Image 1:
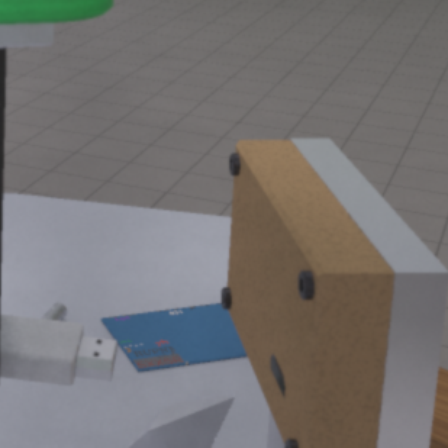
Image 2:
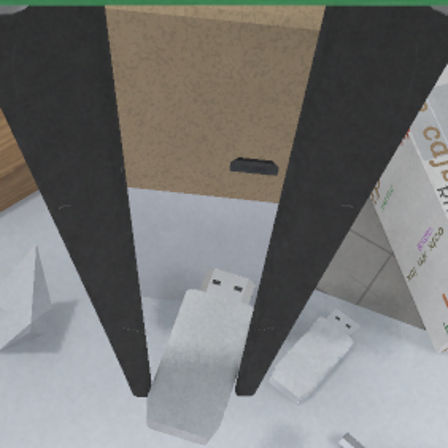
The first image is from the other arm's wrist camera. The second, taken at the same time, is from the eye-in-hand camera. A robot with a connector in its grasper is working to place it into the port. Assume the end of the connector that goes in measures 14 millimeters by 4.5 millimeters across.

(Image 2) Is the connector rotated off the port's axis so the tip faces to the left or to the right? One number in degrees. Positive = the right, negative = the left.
+11

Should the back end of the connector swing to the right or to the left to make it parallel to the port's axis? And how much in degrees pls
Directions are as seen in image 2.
11 deg right

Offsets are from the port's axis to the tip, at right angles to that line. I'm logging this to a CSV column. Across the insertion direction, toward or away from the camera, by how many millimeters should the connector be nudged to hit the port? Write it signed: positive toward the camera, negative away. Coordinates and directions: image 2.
-2

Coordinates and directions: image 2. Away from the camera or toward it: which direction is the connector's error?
Toward the camera.

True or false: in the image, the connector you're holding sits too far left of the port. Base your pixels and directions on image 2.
True

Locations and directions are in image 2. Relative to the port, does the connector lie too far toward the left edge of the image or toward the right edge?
It lies too far toward the left edge.

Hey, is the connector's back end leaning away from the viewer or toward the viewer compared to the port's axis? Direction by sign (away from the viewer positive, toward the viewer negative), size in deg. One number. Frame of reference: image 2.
-1

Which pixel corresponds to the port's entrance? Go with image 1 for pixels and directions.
(277, 373)

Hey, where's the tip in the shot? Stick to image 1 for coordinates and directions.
(114, 358)

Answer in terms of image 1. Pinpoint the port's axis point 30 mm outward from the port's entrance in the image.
(154, 373)

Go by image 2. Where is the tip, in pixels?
(231, 277)

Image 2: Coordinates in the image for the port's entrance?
(254, 166)

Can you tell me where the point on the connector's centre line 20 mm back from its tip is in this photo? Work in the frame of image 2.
(209, 339)

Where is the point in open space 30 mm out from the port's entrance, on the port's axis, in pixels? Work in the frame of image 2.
(245, 254)

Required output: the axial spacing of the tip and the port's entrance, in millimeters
40

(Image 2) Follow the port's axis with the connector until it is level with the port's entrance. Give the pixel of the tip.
(244, 159)

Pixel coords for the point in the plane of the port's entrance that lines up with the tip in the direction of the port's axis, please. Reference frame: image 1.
(275, 358)

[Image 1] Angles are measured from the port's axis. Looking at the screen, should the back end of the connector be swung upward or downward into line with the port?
downward
